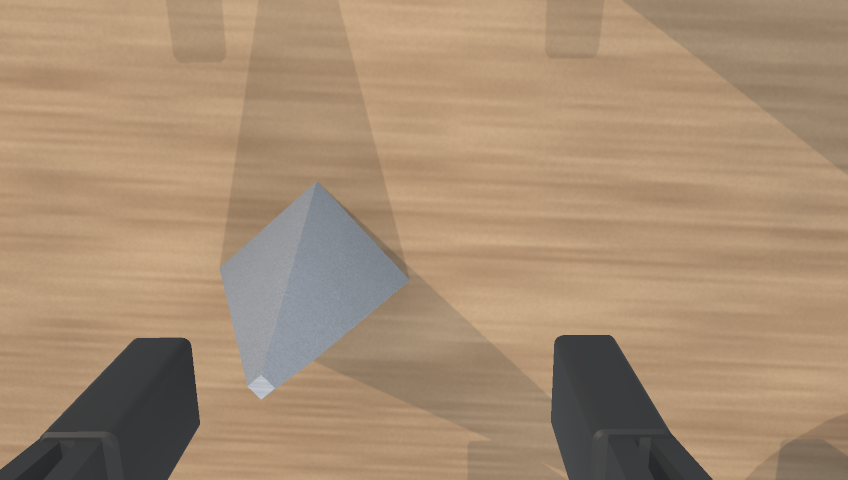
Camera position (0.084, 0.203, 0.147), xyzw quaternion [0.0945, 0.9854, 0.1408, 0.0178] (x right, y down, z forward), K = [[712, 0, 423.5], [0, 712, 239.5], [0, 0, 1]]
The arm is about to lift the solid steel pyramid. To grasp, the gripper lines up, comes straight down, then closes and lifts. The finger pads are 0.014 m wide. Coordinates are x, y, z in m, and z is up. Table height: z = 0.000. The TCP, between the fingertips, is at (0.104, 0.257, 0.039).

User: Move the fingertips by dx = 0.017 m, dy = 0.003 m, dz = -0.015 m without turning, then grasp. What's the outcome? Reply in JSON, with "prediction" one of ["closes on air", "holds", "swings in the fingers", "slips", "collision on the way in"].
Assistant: {"prediction": "slips"}
